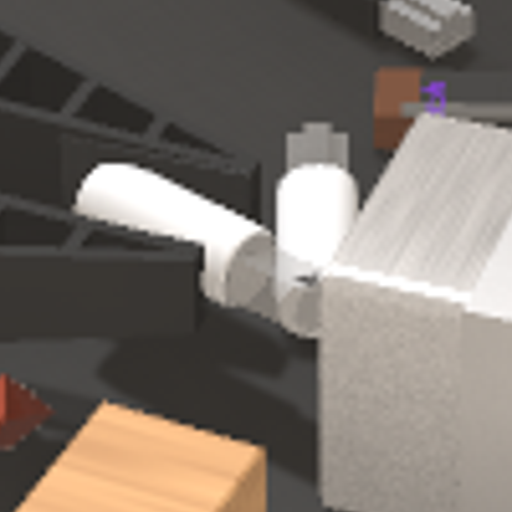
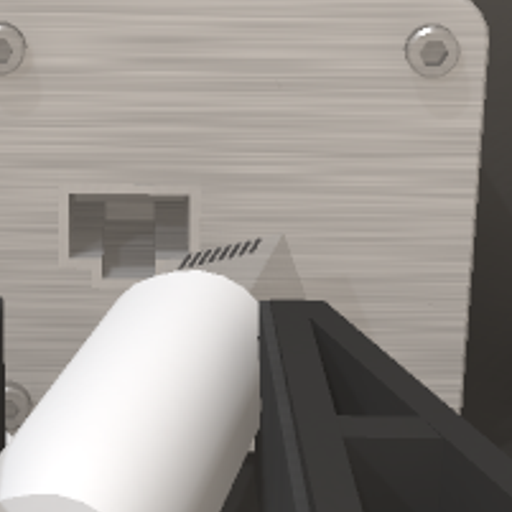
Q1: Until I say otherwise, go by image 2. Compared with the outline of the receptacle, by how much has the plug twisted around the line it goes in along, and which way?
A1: Anticlockwise, 21°.

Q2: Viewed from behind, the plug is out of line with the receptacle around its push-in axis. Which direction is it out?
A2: Counterclockwise

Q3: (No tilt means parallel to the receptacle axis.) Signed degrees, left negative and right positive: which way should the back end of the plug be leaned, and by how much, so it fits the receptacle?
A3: +17°

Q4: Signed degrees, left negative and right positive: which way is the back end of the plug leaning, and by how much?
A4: -17°

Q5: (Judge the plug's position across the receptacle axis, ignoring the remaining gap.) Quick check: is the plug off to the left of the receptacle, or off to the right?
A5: It's off to the right.

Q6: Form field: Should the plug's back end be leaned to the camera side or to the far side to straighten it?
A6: The back end should be leaned 2° to the far side.

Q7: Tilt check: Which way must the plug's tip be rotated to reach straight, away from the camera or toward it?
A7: The tip must be rotated 2° toward the camera.

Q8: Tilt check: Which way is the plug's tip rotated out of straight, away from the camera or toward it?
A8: The tip is rotated 2° away from the camera.

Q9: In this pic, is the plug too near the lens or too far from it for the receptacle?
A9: Too far
